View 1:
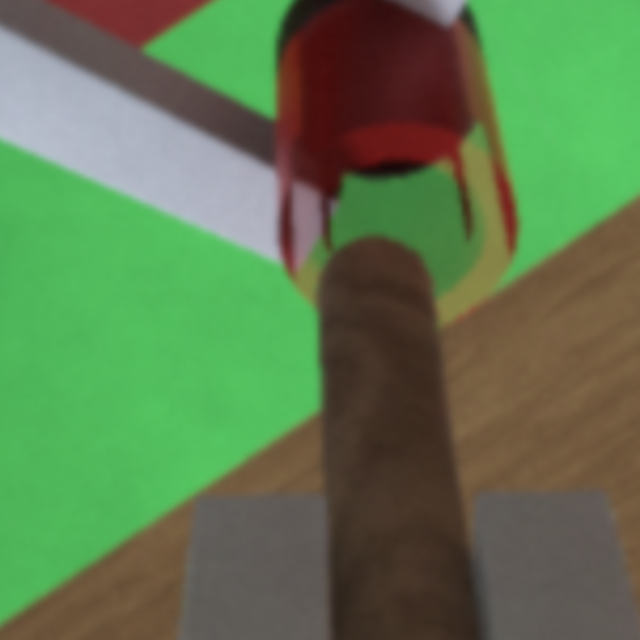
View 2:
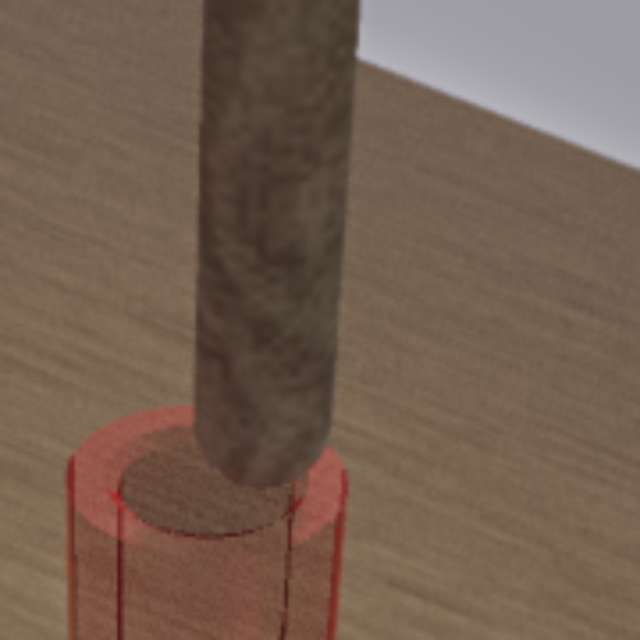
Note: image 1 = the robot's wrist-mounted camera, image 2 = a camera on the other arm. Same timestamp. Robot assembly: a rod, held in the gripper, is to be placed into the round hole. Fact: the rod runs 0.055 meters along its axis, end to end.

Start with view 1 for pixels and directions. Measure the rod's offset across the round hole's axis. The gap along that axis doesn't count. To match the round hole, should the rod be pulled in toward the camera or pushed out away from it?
Pulled in
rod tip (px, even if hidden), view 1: [372, 266]
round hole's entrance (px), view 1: [397, 231]
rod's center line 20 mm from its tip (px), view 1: [385, 409]
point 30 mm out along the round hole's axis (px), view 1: [422, 456]
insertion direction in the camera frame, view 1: [0.03, -0.45, 0.89]
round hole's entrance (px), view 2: [206, 476]
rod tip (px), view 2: [260, 476]
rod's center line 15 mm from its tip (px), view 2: [269, 266]
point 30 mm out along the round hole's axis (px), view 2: [221, 25]
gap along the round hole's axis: 0 mm
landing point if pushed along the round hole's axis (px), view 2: [259, 478]
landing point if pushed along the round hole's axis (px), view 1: [372, 265]
